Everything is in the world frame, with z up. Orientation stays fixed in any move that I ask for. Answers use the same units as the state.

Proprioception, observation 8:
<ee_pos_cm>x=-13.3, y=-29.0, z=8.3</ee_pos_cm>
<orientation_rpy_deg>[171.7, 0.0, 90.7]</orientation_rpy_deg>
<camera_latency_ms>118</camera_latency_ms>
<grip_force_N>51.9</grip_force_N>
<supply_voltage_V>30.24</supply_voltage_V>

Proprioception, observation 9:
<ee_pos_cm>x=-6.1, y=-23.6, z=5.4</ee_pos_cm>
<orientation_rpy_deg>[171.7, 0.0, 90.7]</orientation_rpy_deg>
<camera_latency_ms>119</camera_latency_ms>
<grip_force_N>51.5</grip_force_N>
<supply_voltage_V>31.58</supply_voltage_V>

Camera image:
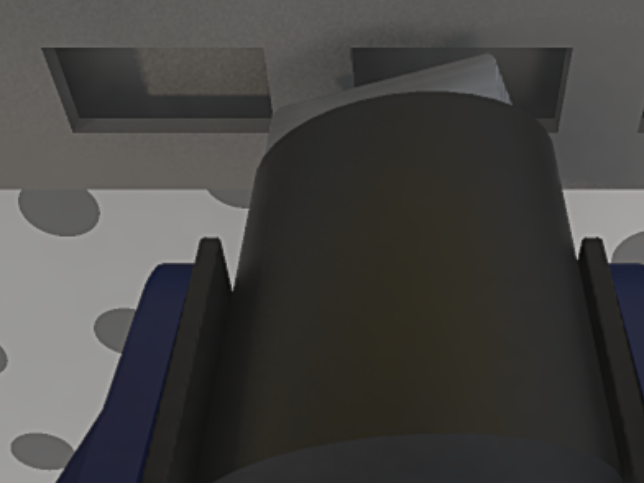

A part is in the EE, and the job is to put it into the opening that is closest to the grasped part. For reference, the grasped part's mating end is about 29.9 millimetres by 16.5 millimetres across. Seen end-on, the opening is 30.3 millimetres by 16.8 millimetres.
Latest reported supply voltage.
31.58 V

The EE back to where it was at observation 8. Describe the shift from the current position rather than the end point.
x=-7.2, y=-5.4, z=2.9
